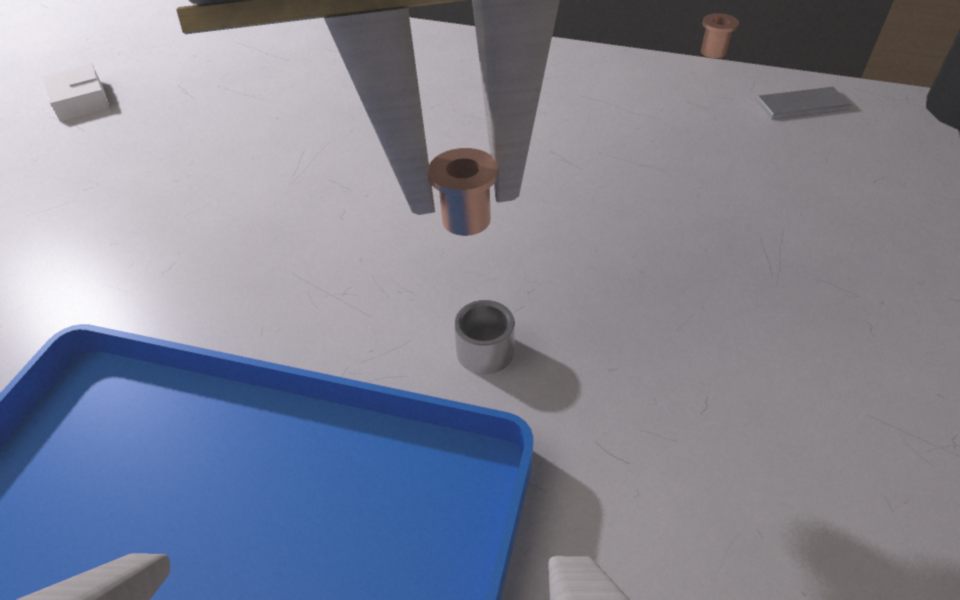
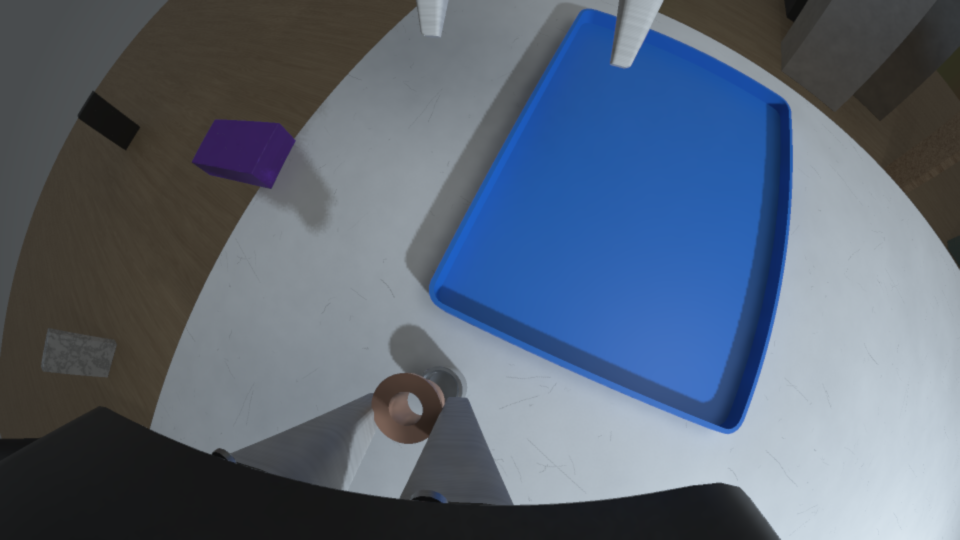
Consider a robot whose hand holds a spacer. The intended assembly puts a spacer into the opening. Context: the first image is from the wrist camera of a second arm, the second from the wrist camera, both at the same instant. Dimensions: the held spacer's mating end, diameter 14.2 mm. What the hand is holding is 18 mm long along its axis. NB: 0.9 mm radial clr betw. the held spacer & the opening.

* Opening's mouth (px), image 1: (484, 321)
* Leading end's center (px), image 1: (466, 219)
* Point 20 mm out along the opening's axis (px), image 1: (483, 280)
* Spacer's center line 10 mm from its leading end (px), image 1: (464, 192)
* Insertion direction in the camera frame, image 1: [0.03, 0.68, 0.74]
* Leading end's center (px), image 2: (421, 400)
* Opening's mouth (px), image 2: (438, 389)
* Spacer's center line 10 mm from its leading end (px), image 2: (413, 405)
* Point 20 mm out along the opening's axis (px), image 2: (428, 394)
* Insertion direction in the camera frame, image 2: [0.09, 0.24, 0.97]
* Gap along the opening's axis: 46.9 mm
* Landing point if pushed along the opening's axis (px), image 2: (448, 388)
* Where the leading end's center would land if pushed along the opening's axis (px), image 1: (471, 324)

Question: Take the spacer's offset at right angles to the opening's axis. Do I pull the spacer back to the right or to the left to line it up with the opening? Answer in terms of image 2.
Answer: left

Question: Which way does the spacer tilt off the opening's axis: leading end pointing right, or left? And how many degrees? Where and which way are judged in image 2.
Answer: 0.6° left

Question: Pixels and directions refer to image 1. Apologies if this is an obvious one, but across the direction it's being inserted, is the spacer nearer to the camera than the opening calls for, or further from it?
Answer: nearer

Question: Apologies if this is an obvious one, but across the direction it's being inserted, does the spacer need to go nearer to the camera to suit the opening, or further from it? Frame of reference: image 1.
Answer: further
